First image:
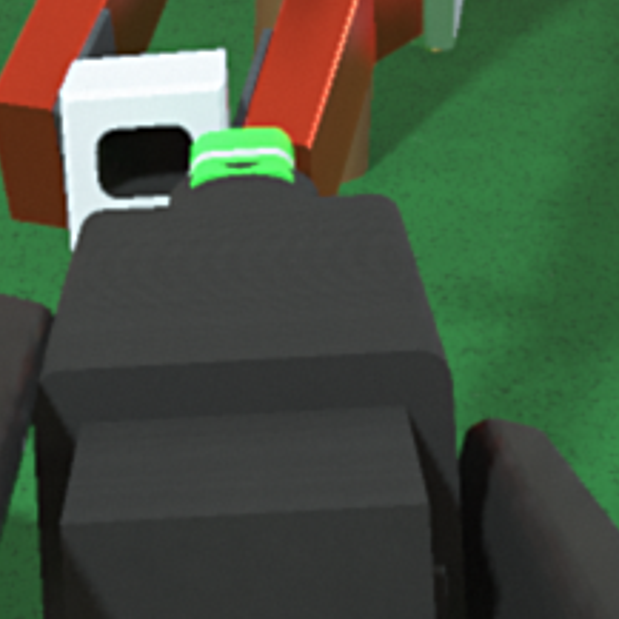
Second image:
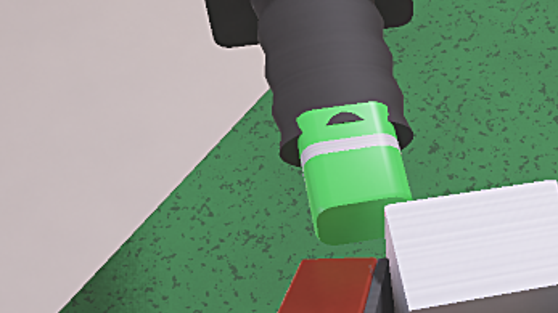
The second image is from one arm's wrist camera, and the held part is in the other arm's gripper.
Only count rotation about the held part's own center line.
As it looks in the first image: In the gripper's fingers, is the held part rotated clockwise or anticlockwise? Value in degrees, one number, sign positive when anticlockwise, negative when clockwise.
17.3
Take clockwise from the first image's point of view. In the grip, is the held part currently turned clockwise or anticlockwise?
anticlockwise
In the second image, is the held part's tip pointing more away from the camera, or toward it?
toward
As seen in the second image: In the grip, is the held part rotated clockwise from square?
yes
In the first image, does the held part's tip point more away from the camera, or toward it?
away
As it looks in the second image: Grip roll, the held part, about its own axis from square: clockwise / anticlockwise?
clockwise
